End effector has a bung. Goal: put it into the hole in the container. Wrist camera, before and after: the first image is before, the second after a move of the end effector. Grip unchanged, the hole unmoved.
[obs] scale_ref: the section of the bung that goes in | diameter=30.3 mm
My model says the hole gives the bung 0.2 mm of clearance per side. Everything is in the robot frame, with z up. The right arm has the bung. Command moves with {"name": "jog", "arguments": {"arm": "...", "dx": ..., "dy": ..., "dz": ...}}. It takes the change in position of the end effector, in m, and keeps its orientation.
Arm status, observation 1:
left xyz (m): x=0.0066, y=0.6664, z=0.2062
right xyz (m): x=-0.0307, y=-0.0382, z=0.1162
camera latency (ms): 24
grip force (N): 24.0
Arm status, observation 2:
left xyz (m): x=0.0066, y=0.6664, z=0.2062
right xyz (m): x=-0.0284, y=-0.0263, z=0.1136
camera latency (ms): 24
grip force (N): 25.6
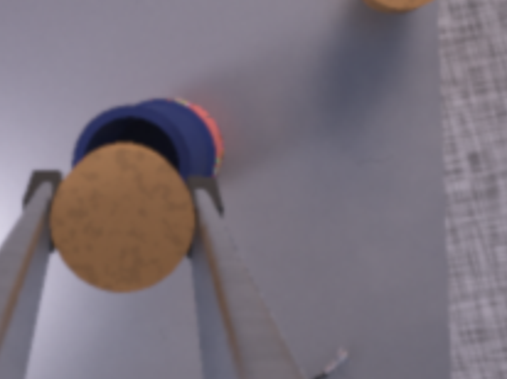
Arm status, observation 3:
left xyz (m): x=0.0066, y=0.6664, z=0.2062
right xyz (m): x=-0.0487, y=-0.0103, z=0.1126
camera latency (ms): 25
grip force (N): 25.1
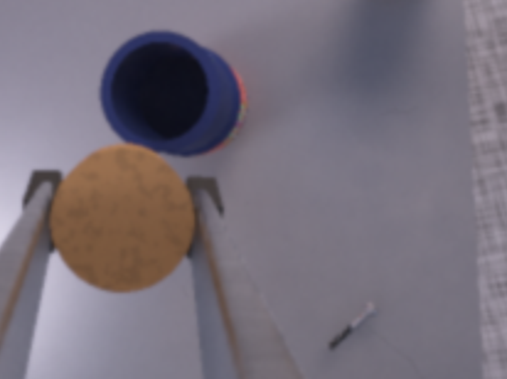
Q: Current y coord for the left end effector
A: 0.6664 m
